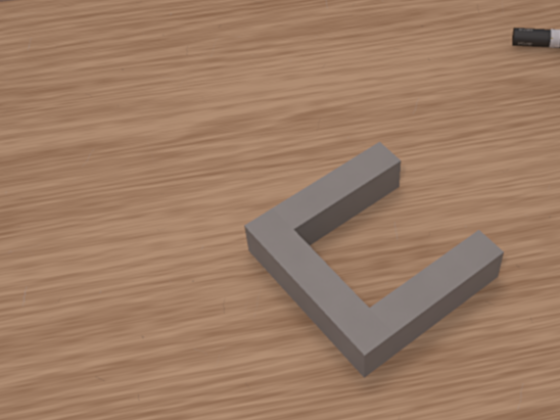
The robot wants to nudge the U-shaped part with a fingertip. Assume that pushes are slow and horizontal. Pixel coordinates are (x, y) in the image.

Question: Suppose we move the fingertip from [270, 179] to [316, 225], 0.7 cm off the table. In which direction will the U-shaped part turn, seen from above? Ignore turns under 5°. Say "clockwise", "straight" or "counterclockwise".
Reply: straight
